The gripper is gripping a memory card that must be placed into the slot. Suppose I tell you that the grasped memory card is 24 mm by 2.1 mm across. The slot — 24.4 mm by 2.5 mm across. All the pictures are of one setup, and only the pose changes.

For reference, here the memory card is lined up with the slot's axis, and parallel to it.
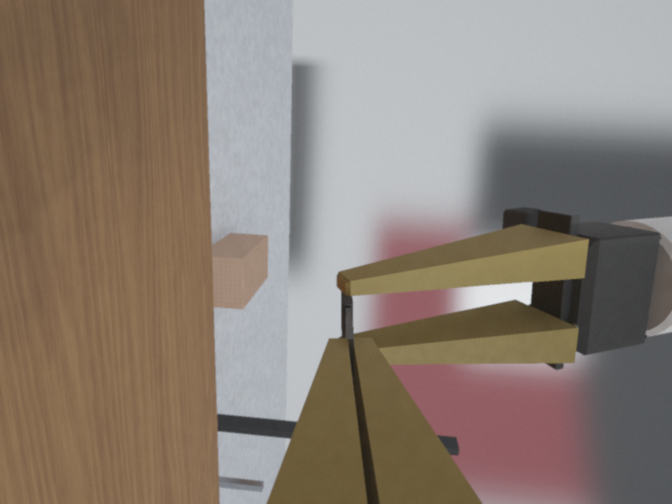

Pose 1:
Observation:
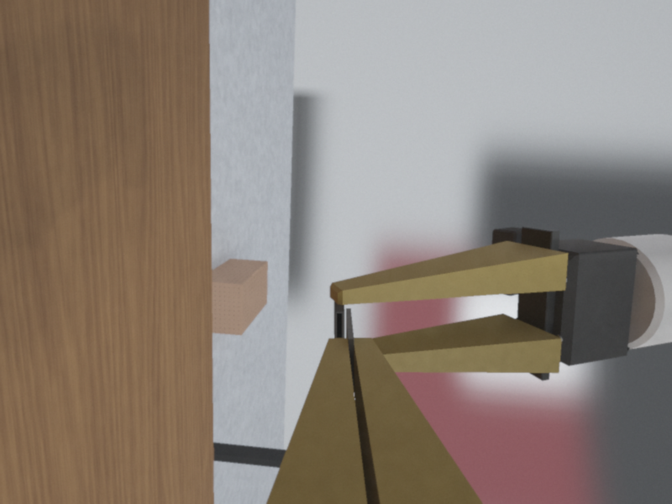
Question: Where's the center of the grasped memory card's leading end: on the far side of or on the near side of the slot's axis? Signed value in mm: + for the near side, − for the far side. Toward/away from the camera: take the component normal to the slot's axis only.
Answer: 6.0
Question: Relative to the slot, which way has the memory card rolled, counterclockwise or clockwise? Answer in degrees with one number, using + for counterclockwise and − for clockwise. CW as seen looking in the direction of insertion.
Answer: 0.3
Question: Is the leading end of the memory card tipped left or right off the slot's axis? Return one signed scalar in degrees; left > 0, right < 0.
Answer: -0.7
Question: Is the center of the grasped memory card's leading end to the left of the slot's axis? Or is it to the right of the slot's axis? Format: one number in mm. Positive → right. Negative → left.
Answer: 4.2
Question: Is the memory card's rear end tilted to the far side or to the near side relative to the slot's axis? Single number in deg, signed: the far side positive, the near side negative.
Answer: 2.7
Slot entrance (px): (339, 338)
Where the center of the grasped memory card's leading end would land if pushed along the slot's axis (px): (347, 325)

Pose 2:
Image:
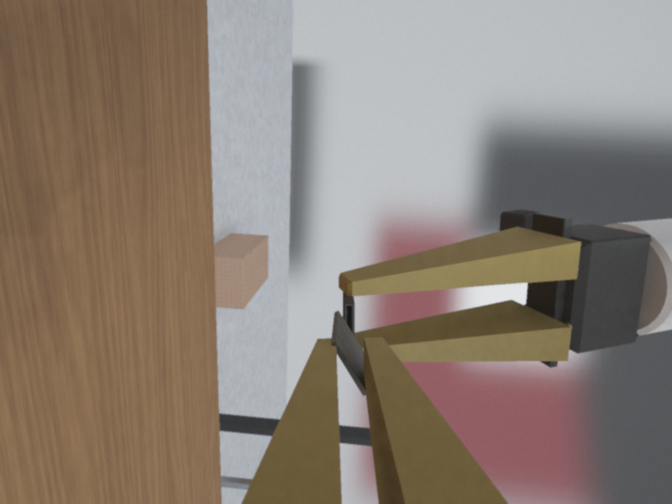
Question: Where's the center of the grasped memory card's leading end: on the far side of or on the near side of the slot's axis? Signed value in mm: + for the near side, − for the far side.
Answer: 3.0
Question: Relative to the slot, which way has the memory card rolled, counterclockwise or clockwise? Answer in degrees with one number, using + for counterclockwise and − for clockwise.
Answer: 29.4
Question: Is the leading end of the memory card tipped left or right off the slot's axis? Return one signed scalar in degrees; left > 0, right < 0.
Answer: -2.7
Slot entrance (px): (349, 330)
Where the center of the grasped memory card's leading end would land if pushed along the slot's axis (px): (349, 324)

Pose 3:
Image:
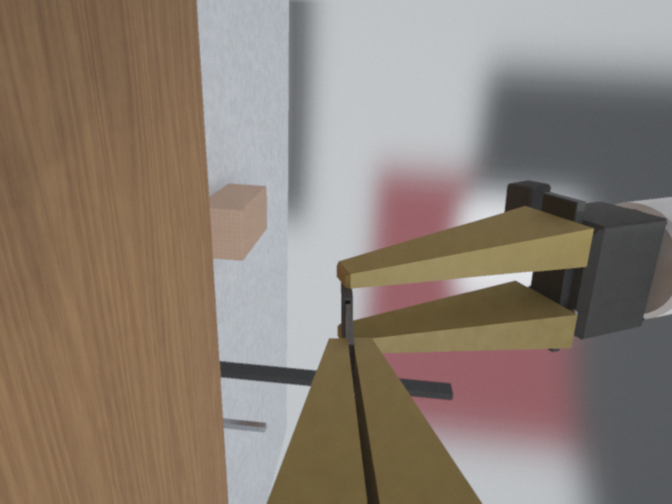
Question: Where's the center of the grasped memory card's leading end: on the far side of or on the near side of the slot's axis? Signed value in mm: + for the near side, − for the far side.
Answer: 0.0
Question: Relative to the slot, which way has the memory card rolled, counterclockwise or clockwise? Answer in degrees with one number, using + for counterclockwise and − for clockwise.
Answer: 0.0
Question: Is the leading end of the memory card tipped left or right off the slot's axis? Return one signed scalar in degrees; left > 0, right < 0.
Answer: 0.1
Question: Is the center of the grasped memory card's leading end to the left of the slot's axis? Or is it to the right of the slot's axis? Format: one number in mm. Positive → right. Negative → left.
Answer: 0.0
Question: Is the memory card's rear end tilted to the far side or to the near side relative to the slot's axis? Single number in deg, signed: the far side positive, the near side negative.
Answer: -0.1
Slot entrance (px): (347, 325)
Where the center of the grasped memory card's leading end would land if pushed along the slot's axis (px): (347, 325)

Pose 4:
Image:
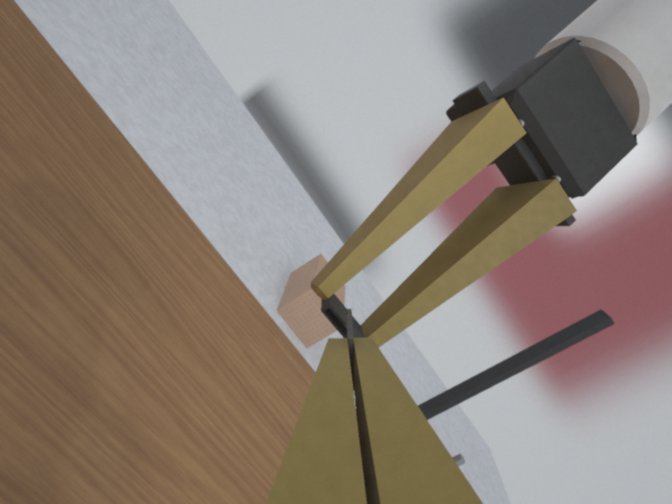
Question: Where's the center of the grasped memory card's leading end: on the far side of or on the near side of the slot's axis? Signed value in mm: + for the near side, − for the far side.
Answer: -1.2
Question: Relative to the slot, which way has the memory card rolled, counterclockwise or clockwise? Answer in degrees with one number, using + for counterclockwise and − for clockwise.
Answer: -37.3
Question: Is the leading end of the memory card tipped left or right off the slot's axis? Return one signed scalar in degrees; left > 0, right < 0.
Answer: -1.5
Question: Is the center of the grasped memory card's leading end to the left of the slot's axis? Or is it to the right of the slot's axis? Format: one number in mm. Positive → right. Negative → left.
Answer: 2.1
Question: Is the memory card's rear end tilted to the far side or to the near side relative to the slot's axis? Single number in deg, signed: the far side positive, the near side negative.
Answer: -2.2
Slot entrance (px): (343, 330)
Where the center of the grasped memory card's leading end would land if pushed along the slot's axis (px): (348, 332)

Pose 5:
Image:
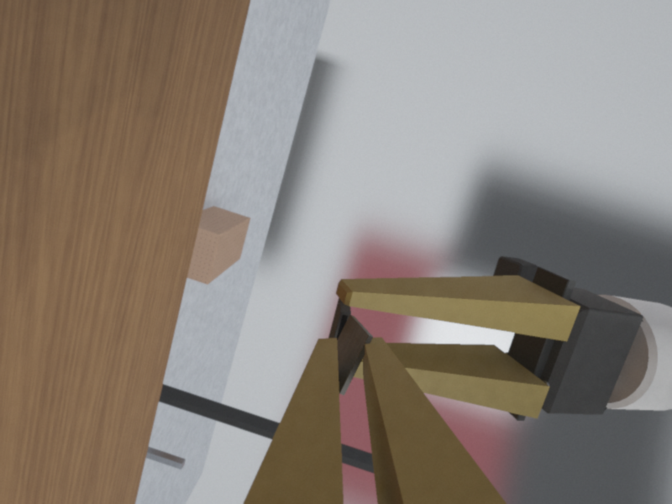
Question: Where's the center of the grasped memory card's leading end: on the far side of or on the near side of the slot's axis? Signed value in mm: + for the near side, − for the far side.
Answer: 1.9
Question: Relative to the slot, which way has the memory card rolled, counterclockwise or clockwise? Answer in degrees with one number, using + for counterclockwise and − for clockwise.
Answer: -13.8
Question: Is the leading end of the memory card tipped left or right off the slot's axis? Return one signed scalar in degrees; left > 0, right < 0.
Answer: 10.1
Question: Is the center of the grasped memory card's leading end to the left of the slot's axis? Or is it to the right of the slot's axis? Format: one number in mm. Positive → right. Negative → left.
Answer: 0.5
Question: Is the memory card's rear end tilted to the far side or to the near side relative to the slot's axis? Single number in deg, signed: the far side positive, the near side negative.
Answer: -7.0
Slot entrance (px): (338, 340)
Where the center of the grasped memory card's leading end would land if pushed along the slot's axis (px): (339, 336)
